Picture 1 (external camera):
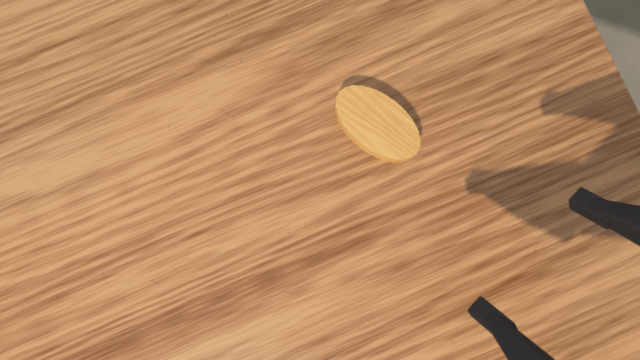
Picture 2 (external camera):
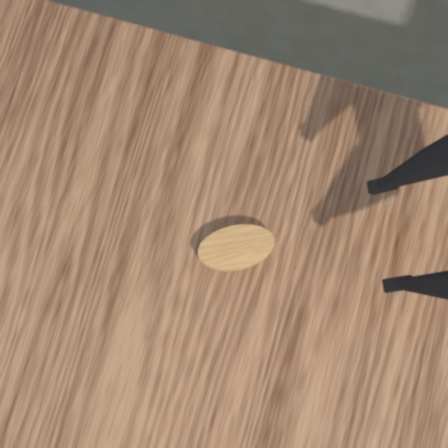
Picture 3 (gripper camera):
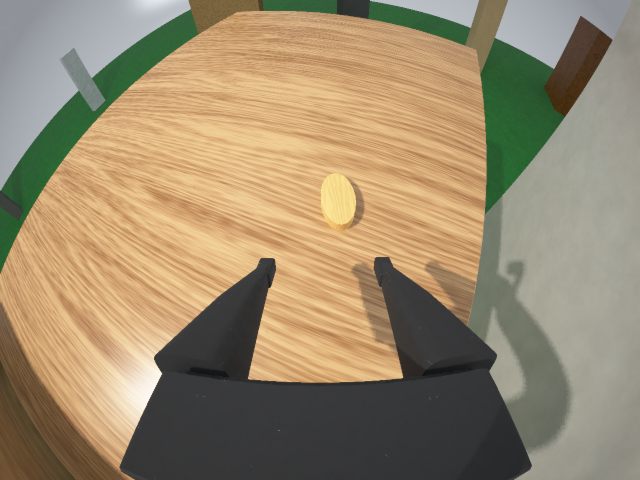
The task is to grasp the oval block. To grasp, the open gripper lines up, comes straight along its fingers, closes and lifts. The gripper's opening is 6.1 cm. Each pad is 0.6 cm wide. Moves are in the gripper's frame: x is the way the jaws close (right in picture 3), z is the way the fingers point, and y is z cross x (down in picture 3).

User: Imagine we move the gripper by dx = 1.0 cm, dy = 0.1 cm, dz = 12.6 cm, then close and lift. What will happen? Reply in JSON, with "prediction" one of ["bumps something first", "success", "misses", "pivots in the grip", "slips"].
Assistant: {"prediction": "success"}
